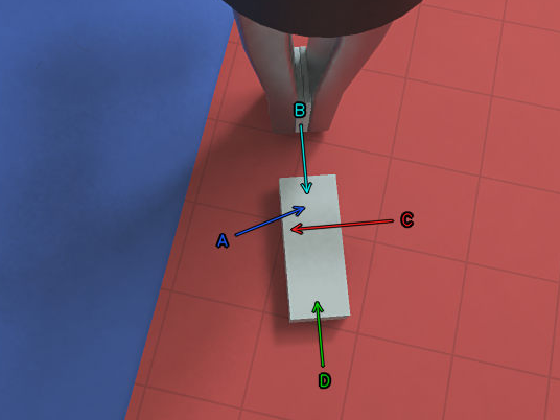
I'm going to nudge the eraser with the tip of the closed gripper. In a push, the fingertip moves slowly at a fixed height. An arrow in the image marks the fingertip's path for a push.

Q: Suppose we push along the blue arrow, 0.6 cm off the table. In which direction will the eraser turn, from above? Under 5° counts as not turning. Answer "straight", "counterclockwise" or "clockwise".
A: clockwise
